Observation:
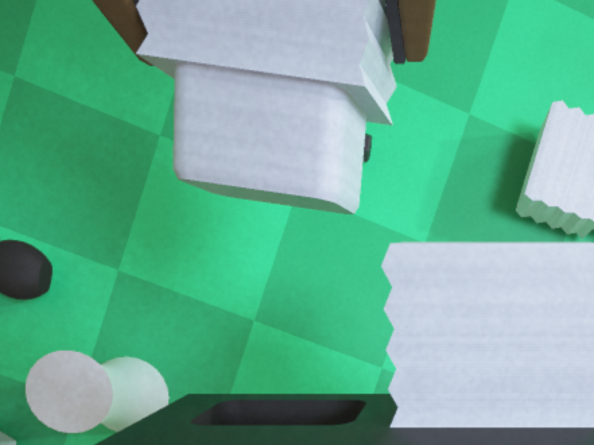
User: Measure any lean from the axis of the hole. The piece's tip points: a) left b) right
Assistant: a
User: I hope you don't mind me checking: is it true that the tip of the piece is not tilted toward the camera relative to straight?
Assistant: No
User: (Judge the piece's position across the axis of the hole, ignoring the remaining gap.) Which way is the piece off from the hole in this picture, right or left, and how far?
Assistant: Right, 1.4 mm
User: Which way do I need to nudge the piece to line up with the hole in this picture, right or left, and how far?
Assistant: Left, 1.4 mm
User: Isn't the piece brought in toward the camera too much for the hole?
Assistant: No
